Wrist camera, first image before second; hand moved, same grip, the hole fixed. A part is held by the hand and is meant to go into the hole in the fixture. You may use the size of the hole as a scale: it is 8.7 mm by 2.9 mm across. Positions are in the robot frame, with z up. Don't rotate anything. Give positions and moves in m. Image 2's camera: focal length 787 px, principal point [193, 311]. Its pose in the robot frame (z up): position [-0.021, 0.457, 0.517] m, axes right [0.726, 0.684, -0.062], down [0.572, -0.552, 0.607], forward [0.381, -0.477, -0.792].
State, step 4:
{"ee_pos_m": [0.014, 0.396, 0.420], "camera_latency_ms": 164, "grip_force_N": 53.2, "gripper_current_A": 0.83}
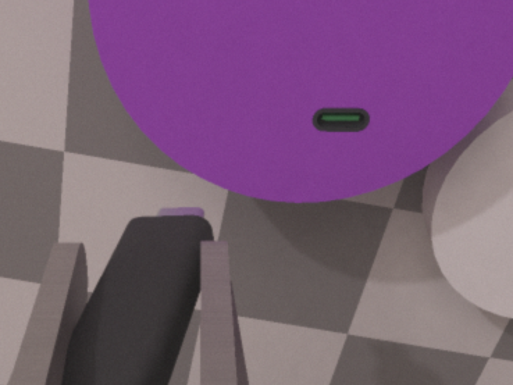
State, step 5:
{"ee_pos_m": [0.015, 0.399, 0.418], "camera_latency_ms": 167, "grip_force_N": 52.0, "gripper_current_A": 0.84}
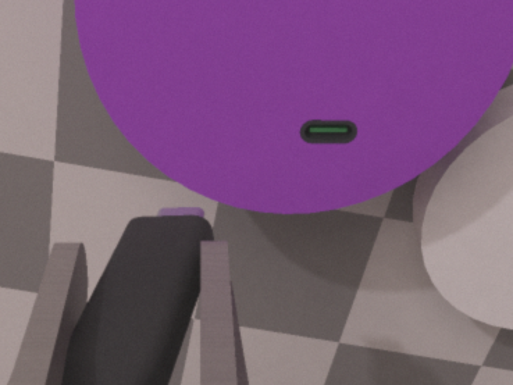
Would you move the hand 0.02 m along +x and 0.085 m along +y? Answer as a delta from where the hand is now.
[0.020, 0.085, 0.000]
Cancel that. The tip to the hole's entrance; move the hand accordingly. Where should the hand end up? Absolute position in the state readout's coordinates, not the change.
[0.029, 0.422, 0.400]
